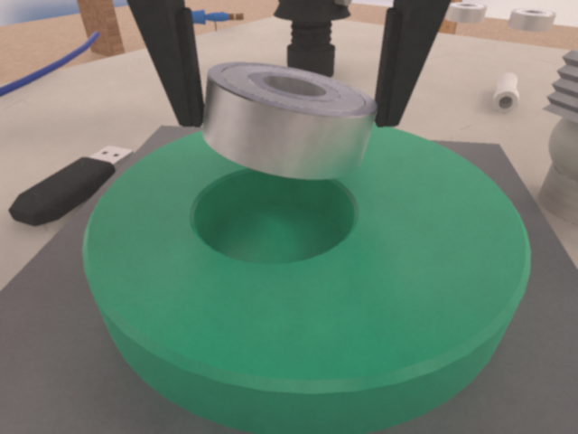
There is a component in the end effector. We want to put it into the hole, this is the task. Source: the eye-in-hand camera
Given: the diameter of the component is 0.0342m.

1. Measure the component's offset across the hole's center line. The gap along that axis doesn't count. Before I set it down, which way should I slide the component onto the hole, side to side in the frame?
Left
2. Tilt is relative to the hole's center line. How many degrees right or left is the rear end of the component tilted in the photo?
11.6° right.
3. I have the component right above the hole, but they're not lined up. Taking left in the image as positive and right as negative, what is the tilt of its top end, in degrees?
-11.6°
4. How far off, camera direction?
7.9 mm too far from the camera.
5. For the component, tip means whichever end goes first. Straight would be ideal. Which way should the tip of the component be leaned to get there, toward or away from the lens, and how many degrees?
Away from the lens, 4.6°
